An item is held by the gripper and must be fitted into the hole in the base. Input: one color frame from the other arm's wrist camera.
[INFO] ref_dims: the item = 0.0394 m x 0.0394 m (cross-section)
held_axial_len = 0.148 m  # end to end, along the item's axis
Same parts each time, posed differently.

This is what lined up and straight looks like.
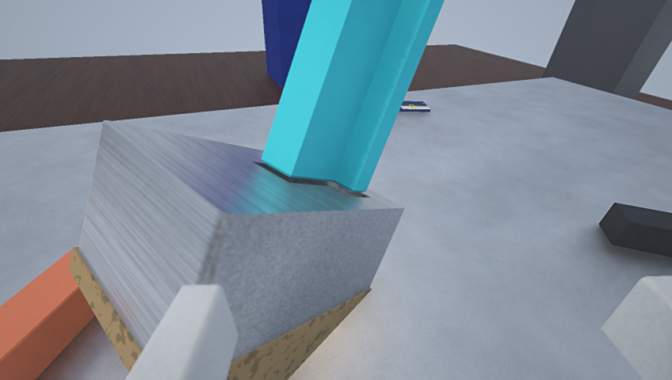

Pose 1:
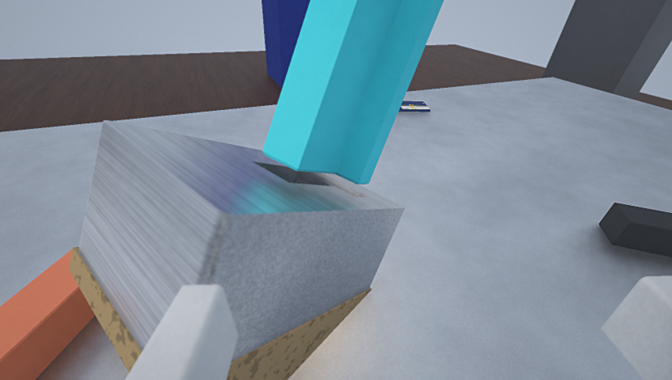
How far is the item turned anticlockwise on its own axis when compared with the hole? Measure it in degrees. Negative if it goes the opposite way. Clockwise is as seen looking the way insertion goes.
6
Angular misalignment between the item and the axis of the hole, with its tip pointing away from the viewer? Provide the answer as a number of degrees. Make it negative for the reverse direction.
0
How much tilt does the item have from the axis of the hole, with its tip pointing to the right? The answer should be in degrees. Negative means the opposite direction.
0
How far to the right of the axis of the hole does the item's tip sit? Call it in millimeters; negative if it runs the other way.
-0.4

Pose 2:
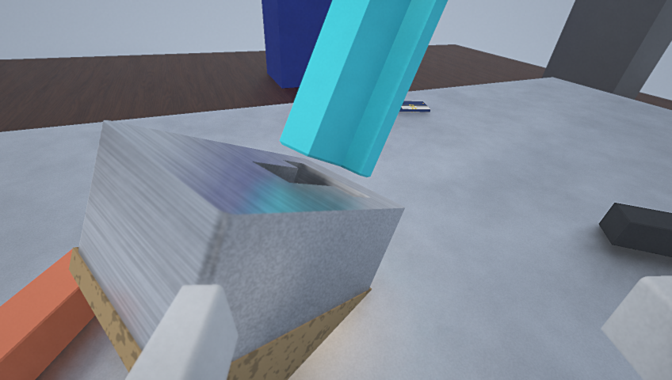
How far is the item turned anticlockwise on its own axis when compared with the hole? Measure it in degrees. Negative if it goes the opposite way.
2
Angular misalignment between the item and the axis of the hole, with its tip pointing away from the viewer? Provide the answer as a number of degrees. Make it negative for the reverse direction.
-3
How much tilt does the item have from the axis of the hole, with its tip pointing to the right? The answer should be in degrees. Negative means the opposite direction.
-2
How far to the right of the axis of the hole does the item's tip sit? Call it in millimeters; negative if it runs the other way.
2.2

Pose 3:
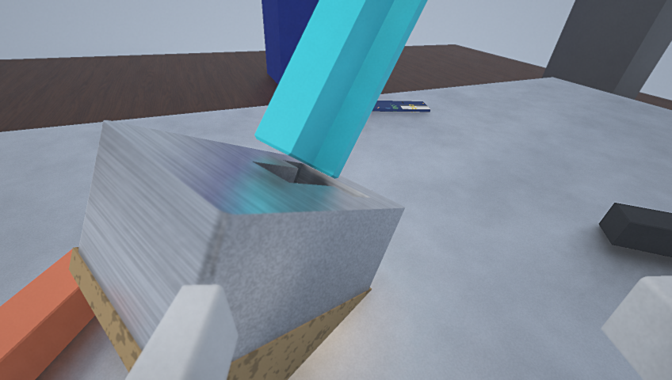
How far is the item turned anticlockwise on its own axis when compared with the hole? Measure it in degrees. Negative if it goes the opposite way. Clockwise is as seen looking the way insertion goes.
17
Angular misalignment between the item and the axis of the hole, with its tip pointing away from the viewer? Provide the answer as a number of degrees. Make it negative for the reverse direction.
-8
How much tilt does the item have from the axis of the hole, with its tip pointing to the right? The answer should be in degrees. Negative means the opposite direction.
-7
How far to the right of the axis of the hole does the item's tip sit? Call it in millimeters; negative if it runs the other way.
-9.8

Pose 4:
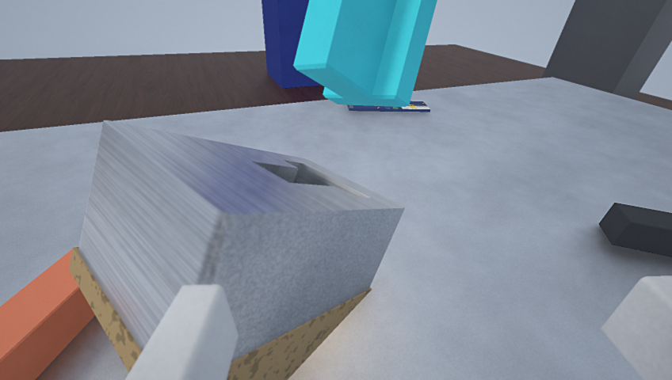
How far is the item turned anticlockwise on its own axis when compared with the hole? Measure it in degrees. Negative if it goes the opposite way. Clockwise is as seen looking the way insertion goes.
-8
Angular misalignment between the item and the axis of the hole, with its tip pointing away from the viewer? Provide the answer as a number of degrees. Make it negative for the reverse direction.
-10
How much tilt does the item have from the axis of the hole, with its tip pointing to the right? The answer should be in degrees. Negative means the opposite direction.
6
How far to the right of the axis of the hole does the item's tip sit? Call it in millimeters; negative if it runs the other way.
1.9

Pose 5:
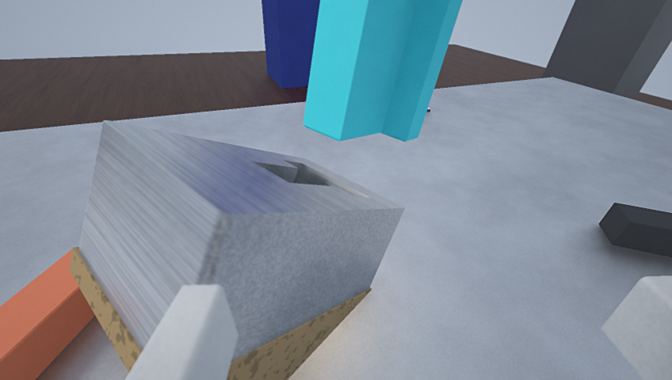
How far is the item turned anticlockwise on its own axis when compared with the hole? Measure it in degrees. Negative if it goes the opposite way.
2
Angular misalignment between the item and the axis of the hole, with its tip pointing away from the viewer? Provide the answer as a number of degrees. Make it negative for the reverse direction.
14
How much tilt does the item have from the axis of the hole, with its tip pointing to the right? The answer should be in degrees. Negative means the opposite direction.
9
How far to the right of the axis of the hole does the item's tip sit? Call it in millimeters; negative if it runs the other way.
11.1

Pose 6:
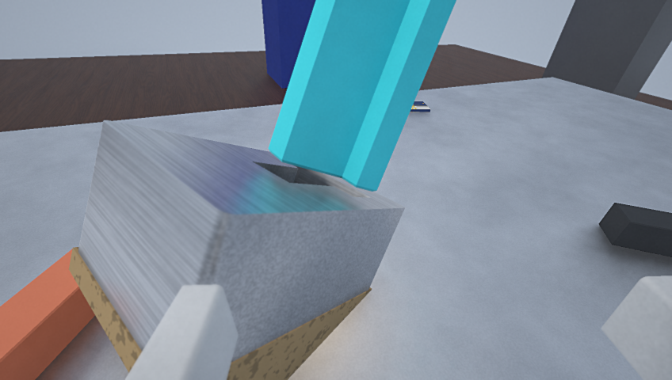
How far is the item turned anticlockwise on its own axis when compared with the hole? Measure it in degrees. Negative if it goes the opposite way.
-24
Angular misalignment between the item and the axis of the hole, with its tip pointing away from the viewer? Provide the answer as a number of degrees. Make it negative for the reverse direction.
0
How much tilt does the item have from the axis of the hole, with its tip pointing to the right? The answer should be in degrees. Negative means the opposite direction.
0
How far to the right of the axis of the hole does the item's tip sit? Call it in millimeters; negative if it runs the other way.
2.6

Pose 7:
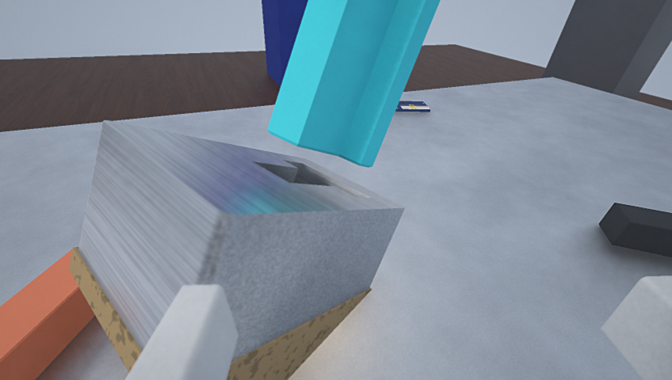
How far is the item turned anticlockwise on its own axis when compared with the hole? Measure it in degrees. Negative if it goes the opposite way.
0
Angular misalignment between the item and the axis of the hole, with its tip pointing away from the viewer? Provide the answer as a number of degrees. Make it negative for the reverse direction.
0
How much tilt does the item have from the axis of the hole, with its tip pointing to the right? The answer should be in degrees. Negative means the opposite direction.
0
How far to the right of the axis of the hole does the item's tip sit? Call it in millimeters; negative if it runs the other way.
-1.4
